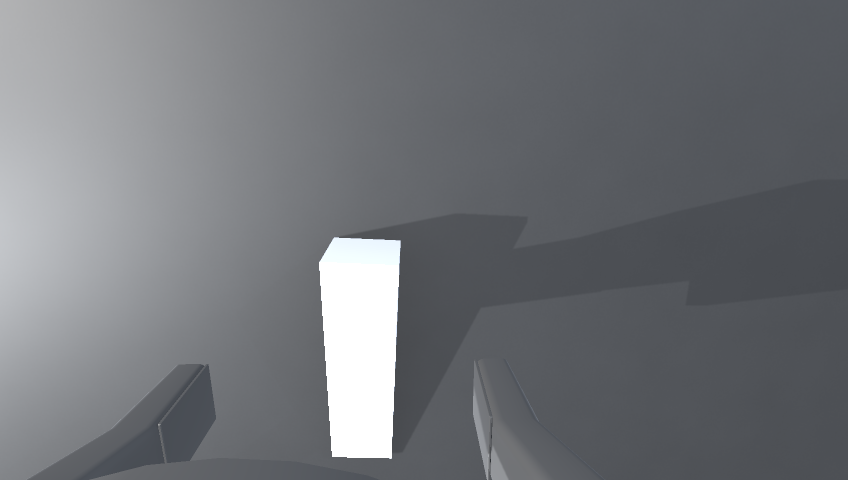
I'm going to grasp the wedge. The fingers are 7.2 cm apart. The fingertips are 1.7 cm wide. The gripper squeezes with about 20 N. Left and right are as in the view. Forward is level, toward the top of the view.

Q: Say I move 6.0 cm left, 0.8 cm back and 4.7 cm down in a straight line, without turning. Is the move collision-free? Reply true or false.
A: false
